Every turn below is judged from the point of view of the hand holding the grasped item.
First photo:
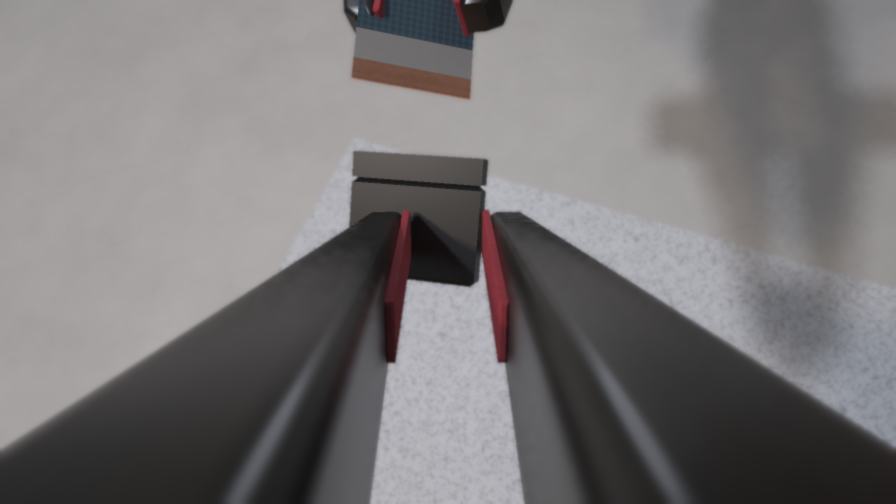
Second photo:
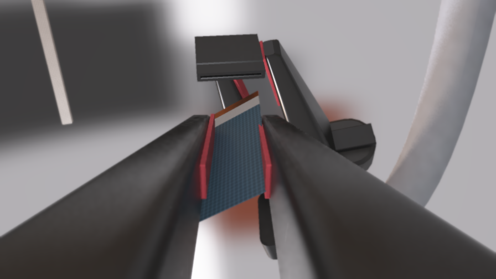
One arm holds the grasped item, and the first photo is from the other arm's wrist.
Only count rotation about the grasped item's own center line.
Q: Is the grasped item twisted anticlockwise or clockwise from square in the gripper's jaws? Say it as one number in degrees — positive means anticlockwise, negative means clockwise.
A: 31
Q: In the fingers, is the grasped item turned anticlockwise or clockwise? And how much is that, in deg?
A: 31° anticlockwise
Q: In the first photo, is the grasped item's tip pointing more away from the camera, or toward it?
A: toward
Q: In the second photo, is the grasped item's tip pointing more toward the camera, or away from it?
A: away
